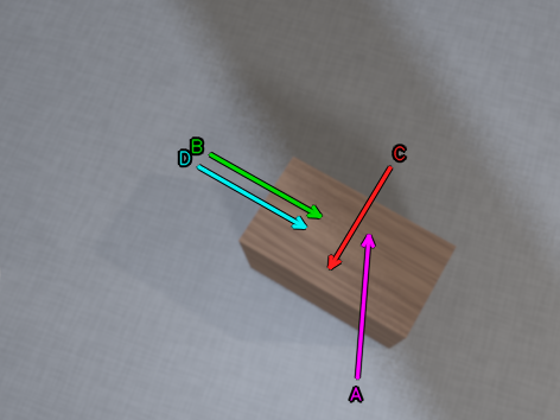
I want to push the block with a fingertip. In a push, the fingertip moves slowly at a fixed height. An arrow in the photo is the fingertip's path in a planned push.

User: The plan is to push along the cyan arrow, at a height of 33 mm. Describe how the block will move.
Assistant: It slides along with almost no turn.
